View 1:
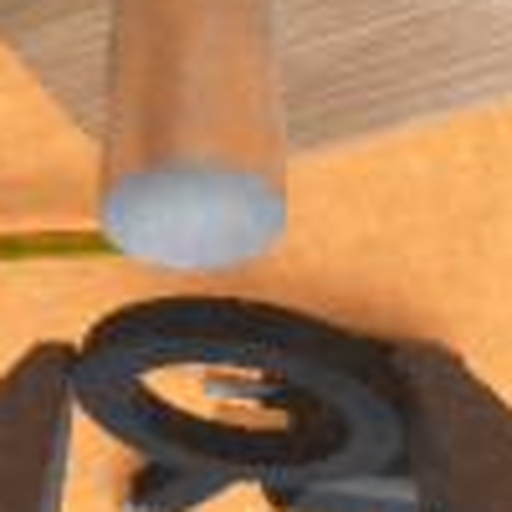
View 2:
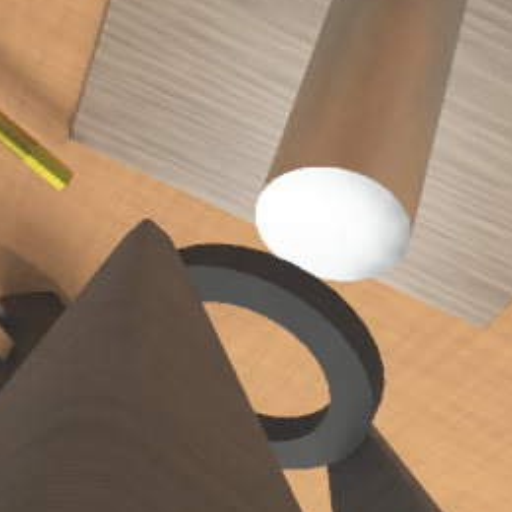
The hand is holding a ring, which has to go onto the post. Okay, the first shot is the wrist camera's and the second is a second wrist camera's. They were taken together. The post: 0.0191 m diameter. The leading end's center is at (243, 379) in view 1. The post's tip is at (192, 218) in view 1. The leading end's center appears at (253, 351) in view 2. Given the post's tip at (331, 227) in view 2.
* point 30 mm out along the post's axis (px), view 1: (190, 496)
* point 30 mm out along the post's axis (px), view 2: (271, 425)
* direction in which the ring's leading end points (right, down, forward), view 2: [0.45, -0.68, 0.58]
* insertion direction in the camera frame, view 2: [0.31, -0.79, 0.53]
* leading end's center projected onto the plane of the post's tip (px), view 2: (273, 289)
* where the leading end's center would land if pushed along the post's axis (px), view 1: (242, 292)
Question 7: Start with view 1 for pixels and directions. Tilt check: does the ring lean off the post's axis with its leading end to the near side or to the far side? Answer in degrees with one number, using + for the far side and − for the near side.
-1
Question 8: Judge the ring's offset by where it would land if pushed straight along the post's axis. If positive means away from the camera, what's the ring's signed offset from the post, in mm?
+14.4 mm
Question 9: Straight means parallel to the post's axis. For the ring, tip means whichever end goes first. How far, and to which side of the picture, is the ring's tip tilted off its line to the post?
10° to the right
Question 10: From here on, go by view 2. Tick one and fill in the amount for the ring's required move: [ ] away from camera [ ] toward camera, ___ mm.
Toward camera, 14.6 mm
